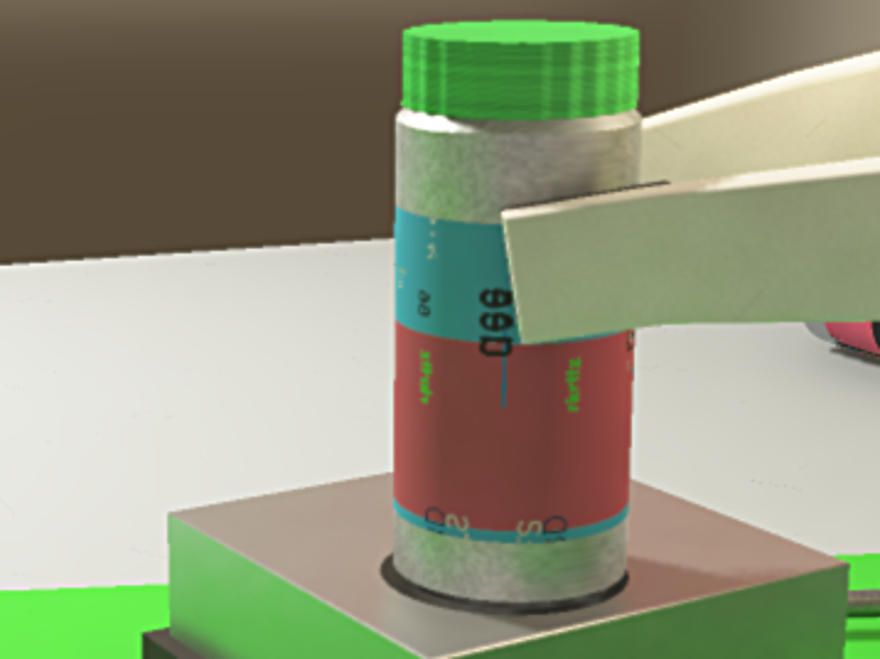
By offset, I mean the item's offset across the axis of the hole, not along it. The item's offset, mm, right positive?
1 mm
